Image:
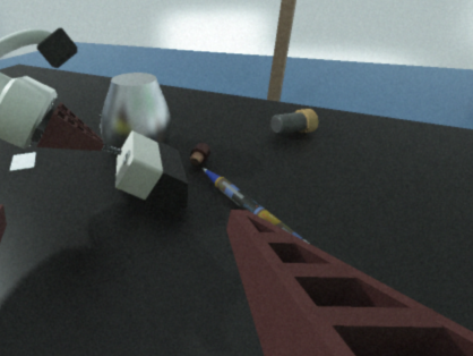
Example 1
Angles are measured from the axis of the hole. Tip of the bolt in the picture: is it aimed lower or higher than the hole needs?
higher

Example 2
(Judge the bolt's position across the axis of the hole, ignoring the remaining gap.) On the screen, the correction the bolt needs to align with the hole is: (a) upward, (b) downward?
(b) downward

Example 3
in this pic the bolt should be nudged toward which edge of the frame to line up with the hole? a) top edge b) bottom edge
b
